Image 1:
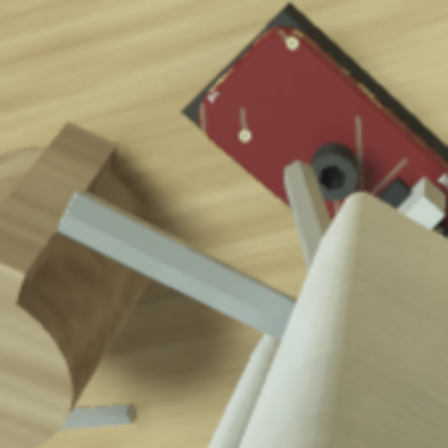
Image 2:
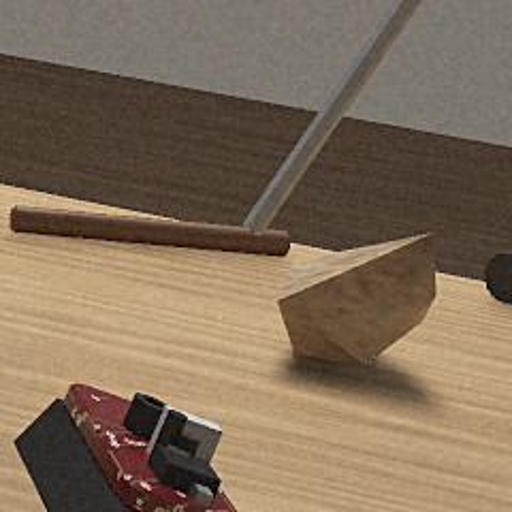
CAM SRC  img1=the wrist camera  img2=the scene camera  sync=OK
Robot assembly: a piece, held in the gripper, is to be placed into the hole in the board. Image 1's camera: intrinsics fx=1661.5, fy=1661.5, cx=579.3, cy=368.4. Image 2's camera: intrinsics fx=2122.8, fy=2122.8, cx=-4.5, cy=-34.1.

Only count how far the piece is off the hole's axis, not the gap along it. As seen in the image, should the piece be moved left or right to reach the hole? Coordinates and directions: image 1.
Right

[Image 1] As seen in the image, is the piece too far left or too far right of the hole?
Too far left

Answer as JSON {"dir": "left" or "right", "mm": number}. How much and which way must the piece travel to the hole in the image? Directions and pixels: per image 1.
{"dir": "right", "mm": 4.1}

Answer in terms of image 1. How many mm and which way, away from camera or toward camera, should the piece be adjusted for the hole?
10.4 mm away from the camera.

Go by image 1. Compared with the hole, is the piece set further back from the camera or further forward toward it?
Further forward

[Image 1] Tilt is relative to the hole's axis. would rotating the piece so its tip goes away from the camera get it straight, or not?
no

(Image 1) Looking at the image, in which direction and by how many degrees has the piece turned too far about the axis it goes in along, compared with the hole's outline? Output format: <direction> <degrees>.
counterclockwise 12.8

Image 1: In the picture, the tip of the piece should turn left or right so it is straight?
right

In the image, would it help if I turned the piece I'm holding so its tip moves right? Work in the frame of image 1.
Yes

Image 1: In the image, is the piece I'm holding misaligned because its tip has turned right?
No
